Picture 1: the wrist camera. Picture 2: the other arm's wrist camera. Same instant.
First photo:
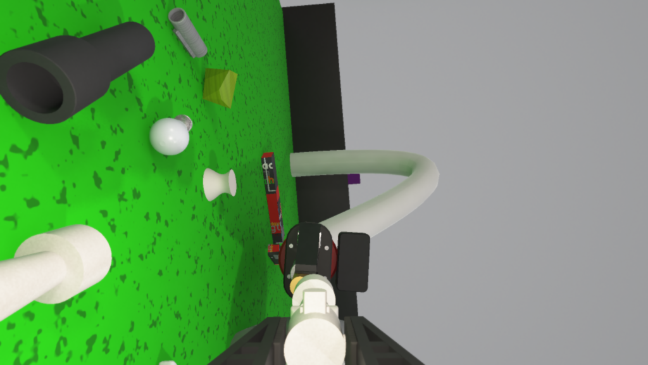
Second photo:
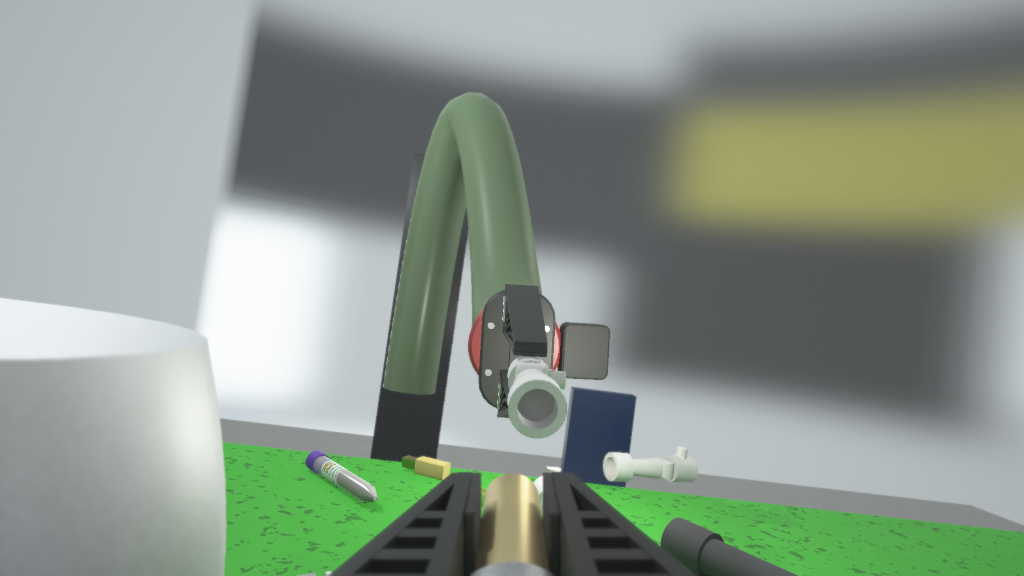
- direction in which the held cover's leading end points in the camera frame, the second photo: [0.02, 0.01, -1.00]
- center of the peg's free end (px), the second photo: [512, 501]
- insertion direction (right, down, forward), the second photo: [0.00, 0.00, -1.00]
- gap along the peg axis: 68 mm
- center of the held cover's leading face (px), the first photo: [313, 294]
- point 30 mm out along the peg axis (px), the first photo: [297, 295]

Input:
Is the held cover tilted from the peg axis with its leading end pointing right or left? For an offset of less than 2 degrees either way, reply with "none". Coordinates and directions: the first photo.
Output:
none

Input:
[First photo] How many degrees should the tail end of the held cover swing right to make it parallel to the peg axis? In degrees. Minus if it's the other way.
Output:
-1
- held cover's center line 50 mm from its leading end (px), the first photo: [314, 321]
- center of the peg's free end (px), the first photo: [299, 286]

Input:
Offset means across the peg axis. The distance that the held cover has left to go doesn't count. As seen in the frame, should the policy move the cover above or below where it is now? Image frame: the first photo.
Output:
Below
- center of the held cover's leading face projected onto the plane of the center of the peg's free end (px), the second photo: [548, 462]
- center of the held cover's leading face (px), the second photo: [537, 409]
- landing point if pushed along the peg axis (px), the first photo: [314, 274]
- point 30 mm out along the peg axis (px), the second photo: [512, 466]

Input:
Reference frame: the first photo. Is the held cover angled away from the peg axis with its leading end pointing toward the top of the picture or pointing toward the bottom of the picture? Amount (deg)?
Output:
up, 1 degree

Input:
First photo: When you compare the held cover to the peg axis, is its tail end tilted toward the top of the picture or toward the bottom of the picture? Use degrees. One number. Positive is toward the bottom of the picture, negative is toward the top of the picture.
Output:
1

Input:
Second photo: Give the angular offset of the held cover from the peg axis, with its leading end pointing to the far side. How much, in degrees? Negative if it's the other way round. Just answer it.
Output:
1

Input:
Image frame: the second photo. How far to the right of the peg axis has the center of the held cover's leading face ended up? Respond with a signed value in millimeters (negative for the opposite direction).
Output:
11

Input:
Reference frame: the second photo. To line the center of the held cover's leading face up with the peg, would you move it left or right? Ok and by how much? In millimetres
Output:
left, 11 mm
